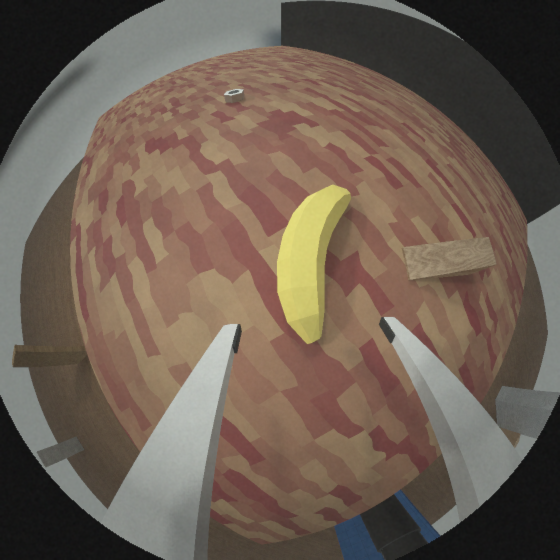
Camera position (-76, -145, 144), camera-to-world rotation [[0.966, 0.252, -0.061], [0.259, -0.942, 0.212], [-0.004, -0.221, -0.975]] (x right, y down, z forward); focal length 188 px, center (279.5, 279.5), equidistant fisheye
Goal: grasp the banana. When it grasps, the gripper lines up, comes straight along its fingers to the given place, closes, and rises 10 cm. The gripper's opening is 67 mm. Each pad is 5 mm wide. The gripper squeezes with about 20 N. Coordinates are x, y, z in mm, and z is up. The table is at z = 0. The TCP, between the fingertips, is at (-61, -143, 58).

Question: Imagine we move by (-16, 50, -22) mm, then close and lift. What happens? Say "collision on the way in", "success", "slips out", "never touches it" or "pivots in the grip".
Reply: never touches it

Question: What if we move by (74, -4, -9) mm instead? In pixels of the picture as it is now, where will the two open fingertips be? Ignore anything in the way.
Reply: (376, 364) and (452, 344)
